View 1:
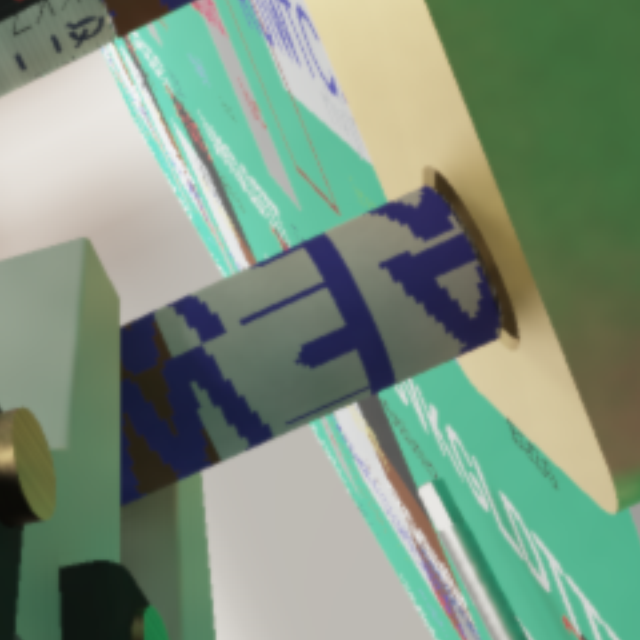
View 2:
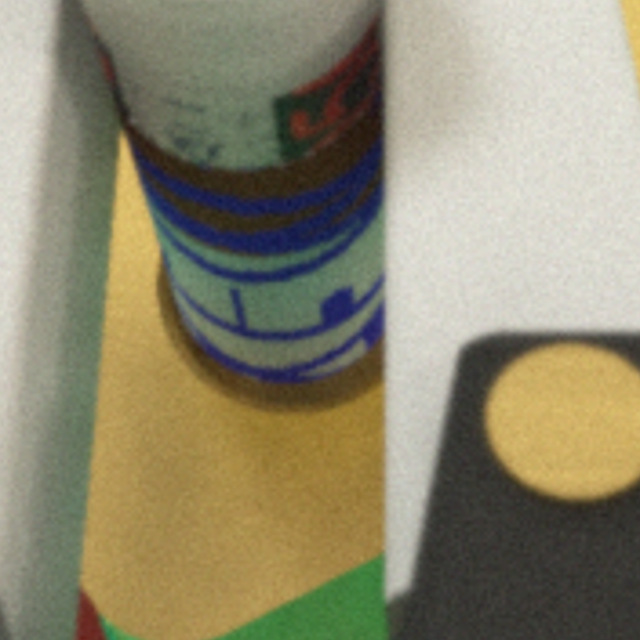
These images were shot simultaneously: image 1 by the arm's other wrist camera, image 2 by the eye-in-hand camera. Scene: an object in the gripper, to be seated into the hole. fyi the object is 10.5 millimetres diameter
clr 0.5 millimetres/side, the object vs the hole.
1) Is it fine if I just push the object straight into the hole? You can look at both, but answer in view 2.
Yes. It's lined up and straight, so push it straight in.
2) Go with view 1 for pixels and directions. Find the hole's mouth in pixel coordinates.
(469, 258)
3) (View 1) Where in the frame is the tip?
(465, 259)
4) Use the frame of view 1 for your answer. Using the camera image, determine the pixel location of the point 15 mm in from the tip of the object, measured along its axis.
(240, 361)
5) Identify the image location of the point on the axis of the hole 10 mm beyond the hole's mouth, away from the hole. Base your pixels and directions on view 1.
(317, 327)
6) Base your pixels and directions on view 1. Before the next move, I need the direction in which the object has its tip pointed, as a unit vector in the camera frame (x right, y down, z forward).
[0.90, -0.42, -0.14]
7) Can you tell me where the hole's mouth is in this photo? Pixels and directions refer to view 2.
(292, 280)
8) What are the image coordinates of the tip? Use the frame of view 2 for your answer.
(287, 274)
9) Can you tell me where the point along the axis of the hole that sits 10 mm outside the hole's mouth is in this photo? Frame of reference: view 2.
(279, 209)
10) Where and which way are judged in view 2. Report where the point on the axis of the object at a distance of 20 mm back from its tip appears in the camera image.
(260, 119)
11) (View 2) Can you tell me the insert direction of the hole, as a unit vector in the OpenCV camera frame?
[0.09, 0.45, 0.89]
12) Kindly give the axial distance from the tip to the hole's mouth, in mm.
0.2
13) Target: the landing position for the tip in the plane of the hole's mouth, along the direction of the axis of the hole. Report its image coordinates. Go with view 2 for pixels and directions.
(287, 275)
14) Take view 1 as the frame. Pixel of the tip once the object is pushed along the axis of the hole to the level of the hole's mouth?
(468, 258)
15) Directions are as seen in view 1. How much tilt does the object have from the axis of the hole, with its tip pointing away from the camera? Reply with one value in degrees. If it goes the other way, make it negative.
0
